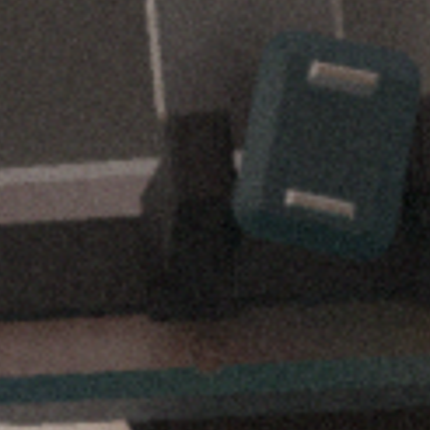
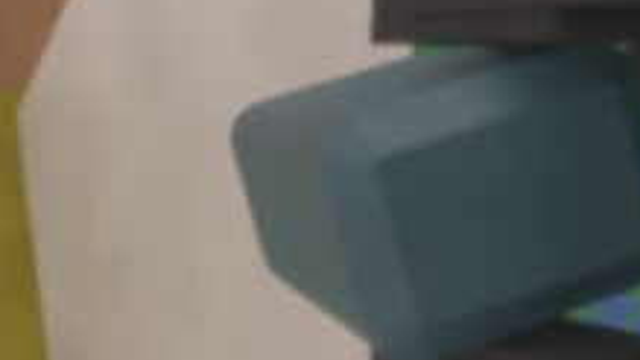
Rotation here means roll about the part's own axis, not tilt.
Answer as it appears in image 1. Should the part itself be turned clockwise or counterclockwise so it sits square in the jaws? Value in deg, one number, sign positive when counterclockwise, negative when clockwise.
+17
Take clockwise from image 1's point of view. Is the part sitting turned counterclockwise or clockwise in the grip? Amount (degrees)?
17° clockwise
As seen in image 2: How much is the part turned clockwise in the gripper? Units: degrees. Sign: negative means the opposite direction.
-17
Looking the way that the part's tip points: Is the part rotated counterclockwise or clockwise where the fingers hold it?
Counterclockwise
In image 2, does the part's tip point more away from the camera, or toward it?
Away
